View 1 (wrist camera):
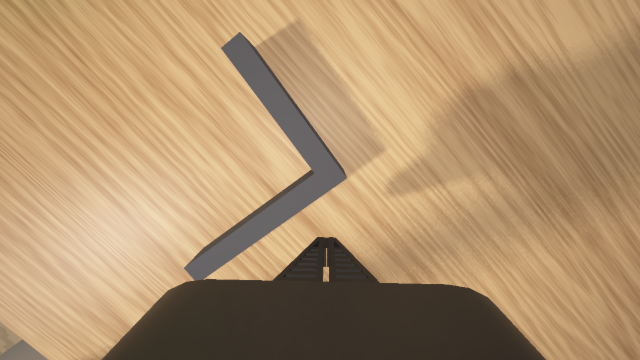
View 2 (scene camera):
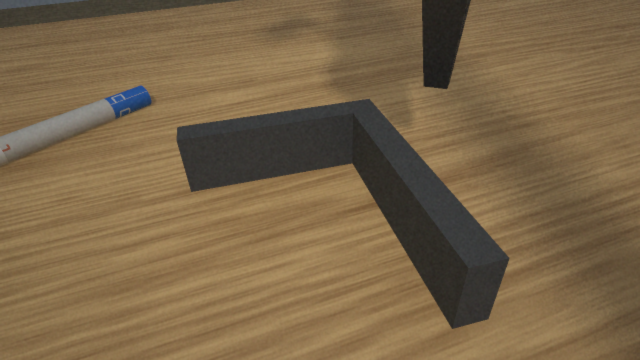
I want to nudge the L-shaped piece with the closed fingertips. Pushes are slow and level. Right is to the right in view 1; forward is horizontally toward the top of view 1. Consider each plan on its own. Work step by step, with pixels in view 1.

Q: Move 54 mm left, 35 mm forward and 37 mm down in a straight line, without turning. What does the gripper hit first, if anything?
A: Path of the gripper's tip: (326, 245) to (250, 175)
Height above the table: 51 mm to 14 mm
After 39 mm, a finger hits the L-shaped piece at (285, 198).
Answer: The L-shaped piece

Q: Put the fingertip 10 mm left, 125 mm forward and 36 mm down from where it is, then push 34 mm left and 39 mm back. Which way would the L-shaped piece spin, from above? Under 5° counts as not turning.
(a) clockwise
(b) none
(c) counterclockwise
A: Center of mass: (273, 173)
Path: (312, 38) to (262, 101)
Looking along the push, its line passes 36 mm right of the center of mass.
Pushing on the right turns it counterclockwise.
Answer: c

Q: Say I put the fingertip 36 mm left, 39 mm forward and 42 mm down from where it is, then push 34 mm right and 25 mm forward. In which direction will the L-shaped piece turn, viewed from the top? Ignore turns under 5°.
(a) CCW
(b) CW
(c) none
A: Center of mass: (273, 173)
Path: (277, 169) to (323, 134)
The line of the push goes through the center of mass.
That leaves almost no lever to turn it.
Answer: c

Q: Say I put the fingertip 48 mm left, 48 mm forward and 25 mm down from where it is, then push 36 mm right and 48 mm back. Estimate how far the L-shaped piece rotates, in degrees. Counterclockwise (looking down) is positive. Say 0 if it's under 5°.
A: Center of mass: (273, 173)
Path: (254, 160) to (308, 229)
Looking along the push, its line passes 2 mm right of the center of mass.
That leaves almost no lever to turn it.
Answer: 0
